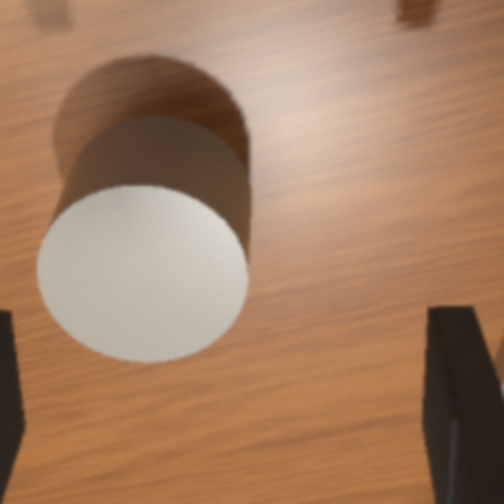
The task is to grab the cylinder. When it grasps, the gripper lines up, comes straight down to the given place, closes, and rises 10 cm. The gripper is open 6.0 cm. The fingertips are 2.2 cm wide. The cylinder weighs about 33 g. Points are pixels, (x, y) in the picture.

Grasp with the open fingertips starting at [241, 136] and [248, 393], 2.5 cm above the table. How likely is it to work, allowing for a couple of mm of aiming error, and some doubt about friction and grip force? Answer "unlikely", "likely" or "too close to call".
too close to call
